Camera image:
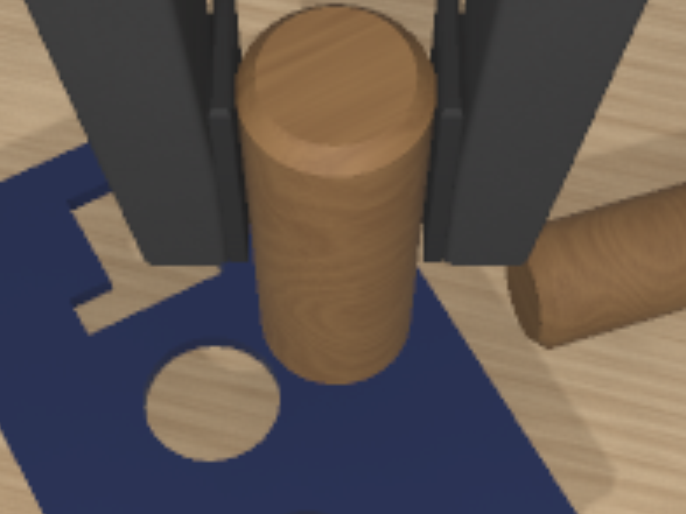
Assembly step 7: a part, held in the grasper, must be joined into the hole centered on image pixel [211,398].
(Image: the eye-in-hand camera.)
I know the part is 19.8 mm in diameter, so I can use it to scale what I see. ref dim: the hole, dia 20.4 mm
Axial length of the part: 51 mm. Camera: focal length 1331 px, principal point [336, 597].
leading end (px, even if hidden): [336, 323]
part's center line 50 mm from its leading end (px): [335, 81]
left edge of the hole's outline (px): [143, 404]
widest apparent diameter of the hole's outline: 137 px
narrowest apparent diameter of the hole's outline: 123 px
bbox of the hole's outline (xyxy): [143, 337, 279, 460]
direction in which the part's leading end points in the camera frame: [0.00, 0.27, 0.96]
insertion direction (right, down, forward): [0.00, 0.30, 0.95]
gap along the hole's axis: 22 mm
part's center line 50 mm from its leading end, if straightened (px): [336, 67]
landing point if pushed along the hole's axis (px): [336, 397]
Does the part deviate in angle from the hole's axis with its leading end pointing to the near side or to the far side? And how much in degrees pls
far side, 2 degrees
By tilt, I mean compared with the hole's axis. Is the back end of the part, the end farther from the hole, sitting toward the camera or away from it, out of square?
Toward the camera
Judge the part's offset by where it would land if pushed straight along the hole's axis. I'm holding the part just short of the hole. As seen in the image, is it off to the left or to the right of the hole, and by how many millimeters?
To the right, 18 mm
